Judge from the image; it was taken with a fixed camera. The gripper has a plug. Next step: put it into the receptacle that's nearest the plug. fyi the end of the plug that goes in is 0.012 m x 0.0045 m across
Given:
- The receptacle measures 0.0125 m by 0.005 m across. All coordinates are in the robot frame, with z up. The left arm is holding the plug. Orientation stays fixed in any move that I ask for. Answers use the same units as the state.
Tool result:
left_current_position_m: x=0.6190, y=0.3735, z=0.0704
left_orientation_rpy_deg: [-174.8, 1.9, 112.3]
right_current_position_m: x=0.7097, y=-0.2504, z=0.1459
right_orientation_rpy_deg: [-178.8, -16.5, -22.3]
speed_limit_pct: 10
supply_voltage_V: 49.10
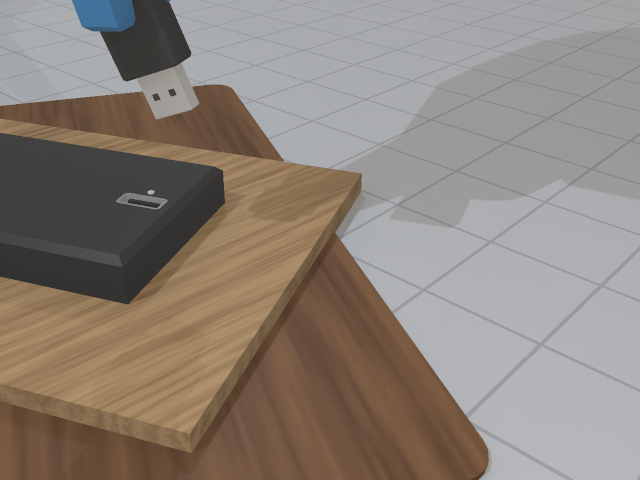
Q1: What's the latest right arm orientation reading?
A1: [-178.8, -16.5, -22.3]
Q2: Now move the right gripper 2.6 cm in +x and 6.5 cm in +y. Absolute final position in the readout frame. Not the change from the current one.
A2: x=0.7357, y=-0.1854, z=0.1459
